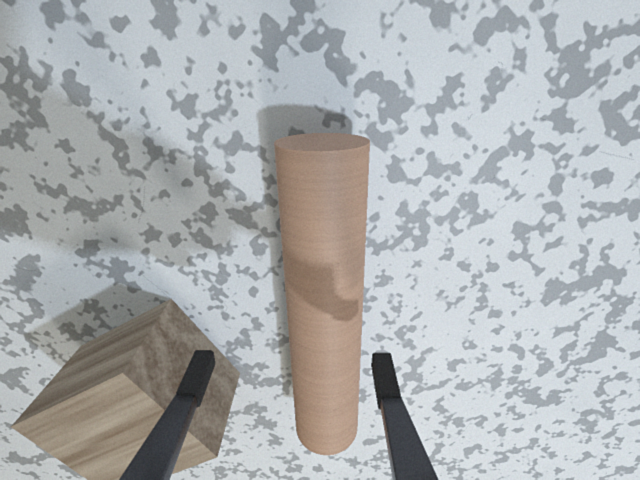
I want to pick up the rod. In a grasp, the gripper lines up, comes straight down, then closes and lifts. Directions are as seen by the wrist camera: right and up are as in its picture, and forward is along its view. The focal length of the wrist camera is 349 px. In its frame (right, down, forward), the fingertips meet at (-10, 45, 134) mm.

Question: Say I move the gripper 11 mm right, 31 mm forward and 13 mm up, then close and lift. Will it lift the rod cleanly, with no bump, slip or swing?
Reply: Yes
